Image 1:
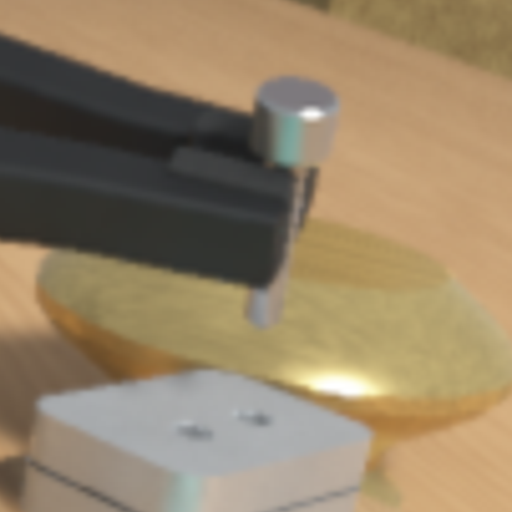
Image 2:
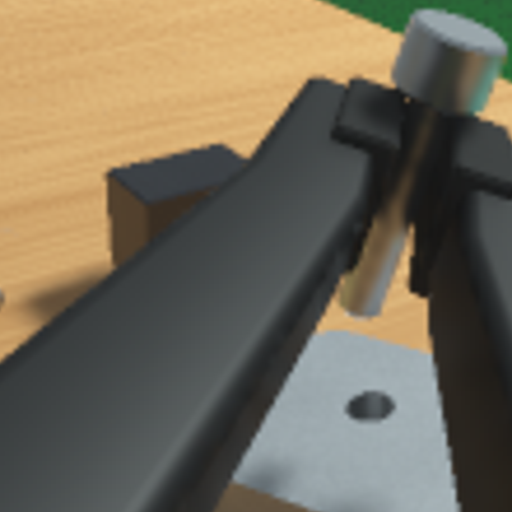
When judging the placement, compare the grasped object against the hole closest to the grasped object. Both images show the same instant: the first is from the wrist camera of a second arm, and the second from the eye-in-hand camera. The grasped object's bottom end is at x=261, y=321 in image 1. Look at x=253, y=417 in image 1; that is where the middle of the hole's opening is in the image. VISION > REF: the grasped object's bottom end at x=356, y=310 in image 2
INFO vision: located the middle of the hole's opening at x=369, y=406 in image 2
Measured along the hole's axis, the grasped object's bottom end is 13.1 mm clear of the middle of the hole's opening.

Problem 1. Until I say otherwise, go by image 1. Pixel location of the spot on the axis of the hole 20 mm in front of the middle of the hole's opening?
x=284, y=276
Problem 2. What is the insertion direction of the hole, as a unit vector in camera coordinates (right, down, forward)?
[-0.18, 0.92, 0.34]
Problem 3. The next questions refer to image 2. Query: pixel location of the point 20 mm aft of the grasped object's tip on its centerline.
x=417, y=146
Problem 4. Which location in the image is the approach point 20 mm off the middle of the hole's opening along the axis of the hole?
x=368, y=243
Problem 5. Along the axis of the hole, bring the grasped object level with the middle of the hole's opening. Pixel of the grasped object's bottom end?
x=357, y=416
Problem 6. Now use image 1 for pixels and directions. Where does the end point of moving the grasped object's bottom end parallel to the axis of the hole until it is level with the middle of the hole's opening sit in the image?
x=242, y=412
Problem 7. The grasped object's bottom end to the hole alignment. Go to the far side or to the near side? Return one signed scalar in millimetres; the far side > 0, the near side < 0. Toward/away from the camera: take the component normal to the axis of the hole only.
-1
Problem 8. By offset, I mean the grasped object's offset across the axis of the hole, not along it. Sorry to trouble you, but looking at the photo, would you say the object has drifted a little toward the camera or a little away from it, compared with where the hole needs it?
away
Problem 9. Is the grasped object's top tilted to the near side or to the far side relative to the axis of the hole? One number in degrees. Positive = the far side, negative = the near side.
-19
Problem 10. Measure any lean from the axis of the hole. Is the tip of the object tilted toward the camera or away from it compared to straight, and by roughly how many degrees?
Away from the camera, 19°
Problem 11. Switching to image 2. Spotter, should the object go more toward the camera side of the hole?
No
